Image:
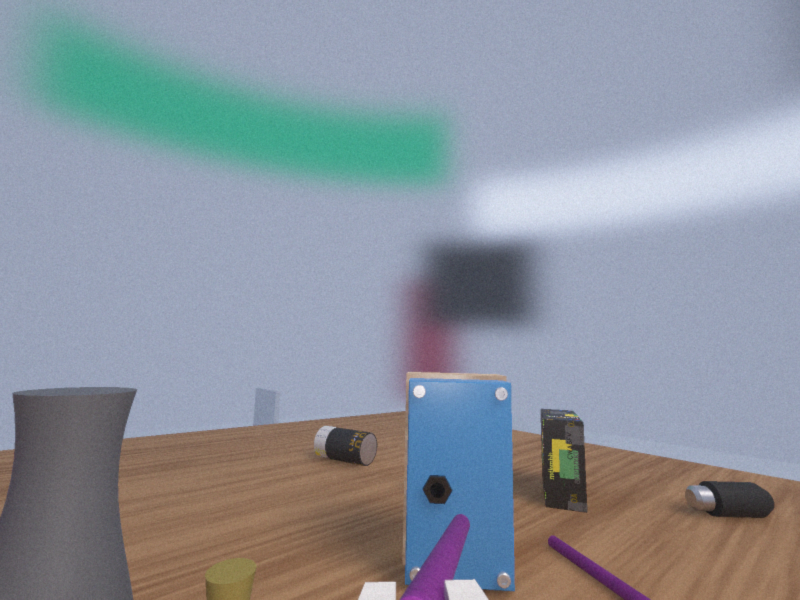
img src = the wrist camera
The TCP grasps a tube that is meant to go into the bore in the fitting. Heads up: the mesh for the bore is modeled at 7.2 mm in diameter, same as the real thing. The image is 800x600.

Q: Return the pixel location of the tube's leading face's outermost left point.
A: (452, 525)
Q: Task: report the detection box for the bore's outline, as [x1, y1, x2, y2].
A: [430, 482, 444, 498]
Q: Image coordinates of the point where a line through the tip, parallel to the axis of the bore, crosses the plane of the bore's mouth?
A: (452, 486)
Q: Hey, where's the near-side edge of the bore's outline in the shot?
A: (436, 482)
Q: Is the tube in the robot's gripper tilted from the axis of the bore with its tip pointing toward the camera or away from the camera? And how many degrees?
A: Away, 15°
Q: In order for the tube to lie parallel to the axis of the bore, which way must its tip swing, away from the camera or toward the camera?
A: Toward
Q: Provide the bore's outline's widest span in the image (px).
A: 16 px
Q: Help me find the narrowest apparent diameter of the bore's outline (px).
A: 14 px
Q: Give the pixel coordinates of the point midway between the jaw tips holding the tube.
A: (419, 596)
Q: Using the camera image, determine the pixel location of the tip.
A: (461, 523)
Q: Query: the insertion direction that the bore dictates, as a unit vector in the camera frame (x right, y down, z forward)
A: [0.06, 0.14, 0.99]
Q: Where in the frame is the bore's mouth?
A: (437, 490)
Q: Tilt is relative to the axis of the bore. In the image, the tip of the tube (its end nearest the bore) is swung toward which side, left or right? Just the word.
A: right
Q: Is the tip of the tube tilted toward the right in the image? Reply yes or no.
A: yes
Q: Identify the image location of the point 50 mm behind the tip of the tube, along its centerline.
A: (447, 552)
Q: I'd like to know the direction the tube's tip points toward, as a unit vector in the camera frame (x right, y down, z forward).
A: [0.21, 0.38, 0.90]
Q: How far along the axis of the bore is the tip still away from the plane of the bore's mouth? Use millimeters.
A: 42.8 mm
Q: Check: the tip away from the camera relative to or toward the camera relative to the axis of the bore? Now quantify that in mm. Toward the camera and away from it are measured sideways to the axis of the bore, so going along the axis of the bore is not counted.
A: Toward, 0.8 mm
